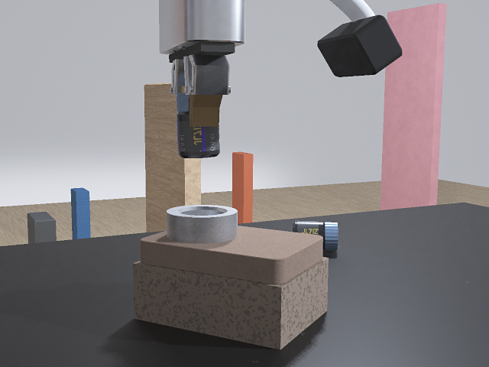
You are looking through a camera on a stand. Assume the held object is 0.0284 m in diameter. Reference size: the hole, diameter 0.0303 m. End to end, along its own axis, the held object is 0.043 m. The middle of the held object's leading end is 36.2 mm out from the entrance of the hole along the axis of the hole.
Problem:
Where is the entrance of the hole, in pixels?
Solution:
(202, 210)
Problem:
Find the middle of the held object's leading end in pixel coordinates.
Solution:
(199, 156)
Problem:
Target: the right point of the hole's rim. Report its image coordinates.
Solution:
(224, 210)
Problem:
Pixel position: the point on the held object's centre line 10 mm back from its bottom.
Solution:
(198, 141)
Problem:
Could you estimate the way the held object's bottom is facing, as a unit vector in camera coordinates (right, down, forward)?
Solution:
[0.03, 0.99, 0.14]
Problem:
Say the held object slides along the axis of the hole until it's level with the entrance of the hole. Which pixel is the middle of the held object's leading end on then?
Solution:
(199, 209)
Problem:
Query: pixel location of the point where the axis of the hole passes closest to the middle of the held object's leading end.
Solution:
(202, 157)
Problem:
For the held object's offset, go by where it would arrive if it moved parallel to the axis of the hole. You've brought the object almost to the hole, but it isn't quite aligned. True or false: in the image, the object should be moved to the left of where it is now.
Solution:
False
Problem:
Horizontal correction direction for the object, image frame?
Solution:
right
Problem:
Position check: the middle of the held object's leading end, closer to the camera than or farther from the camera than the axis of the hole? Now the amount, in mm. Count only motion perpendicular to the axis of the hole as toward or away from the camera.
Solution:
Can't tell exactly from this view: probably between 0.0 mm and 16.0 mm farther. A closer look or another angle would help.
